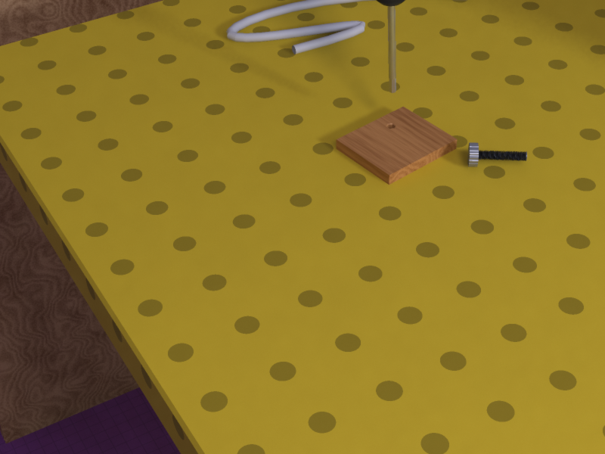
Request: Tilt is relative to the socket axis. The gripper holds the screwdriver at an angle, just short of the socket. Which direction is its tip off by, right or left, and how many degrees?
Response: Right, 2 degrees
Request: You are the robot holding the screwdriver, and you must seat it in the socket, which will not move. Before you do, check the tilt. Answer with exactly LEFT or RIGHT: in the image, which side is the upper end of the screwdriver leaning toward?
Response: LEFT
